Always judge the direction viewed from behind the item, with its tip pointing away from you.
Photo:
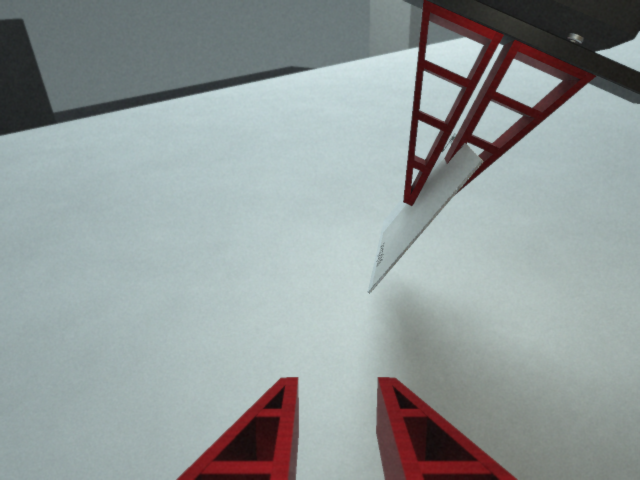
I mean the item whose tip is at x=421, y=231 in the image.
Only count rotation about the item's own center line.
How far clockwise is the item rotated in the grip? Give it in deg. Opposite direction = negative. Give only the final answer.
-12
